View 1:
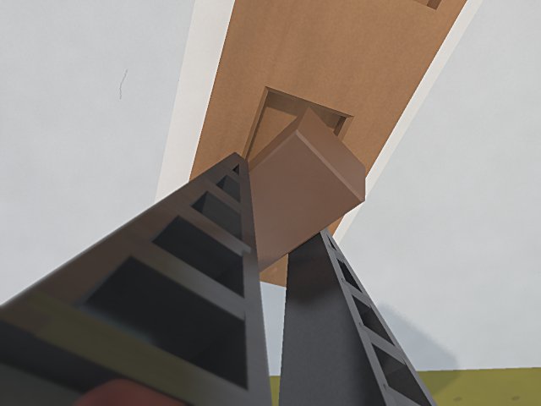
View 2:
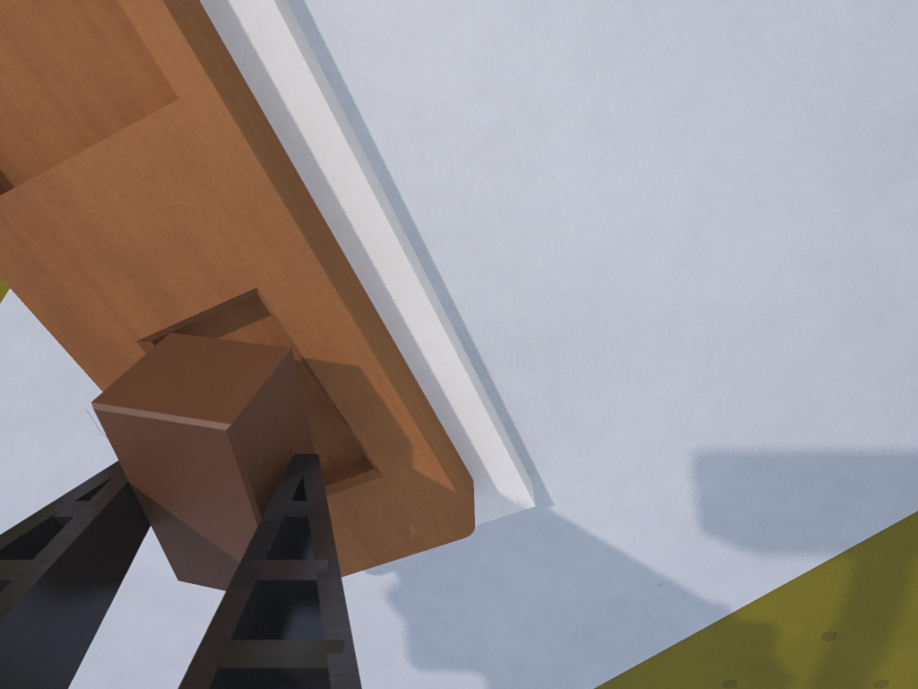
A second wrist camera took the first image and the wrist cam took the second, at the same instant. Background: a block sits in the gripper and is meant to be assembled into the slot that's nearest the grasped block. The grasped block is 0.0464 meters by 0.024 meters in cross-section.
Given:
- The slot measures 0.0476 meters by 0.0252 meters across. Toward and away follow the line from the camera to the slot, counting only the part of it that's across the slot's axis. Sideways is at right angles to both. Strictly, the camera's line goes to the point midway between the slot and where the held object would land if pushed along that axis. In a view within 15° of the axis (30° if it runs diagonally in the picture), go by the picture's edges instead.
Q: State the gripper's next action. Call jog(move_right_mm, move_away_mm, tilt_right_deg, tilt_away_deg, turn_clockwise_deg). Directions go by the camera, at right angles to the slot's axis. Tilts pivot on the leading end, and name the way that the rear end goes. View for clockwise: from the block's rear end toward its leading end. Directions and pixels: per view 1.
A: jog(0.1, -0.2, 13, 5, -24)
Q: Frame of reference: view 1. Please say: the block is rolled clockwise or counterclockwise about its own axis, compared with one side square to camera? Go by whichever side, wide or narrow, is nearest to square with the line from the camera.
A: Clockwise
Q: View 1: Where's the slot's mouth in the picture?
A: (281, 172)
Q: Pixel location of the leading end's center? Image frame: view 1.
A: (281, 183)
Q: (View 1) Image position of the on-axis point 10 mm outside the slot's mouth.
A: (282, 188)
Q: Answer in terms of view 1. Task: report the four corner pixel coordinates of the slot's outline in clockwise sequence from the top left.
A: (268, 92), (347, 119), (291, 234), (225, 217)
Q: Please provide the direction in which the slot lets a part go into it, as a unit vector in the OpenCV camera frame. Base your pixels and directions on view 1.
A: [0.00, -0.55, 0.83]
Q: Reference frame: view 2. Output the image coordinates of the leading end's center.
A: (259, 433)
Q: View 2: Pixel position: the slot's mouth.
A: (267, 413)
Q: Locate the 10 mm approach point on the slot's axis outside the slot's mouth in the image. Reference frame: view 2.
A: (253, 443)
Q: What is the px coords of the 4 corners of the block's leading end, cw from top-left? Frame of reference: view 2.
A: (176, 334), (291, 348), (327, 515), (234, 498)
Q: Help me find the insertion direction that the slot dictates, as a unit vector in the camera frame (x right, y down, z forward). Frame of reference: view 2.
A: [0.00, -0.48, 0.88]
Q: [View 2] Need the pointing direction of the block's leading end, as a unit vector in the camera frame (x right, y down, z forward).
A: [0.22, -0.56, 0.80]
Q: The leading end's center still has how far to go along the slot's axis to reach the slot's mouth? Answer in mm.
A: 6.5 mm
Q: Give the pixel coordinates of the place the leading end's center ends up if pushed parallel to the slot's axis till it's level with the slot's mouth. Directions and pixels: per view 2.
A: (268, 414)
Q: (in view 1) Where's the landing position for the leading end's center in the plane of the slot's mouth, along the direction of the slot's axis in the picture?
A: (281, 173)
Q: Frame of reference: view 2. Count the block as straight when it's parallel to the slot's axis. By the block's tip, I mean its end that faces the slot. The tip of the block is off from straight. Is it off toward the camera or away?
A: toward
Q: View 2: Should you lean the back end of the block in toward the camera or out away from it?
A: toward
